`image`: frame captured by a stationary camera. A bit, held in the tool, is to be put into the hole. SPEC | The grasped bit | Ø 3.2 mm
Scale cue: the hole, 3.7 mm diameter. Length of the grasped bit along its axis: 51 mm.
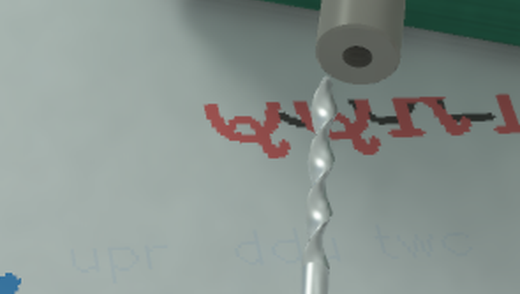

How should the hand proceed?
Tilt the bit's back end 2.6° left, pivoting on its leading end. Move the bit 3.4 mm right and 0.7 mm to the far side. Then guide it straight in.
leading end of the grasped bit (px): [326, 85]
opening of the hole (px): [357, 56]
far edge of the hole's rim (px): [356, 67]
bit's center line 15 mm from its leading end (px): [320, 179]
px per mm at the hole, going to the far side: 5.8
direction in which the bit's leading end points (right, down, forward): [0.12, -0.66, 0.74]
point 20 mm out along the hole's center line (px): [344, 177]

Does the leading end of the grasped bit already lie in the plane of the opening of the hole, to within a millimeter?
no
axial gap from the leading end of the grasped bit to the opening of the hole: 6.2 mm
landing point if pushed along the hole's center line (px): [330, 49]
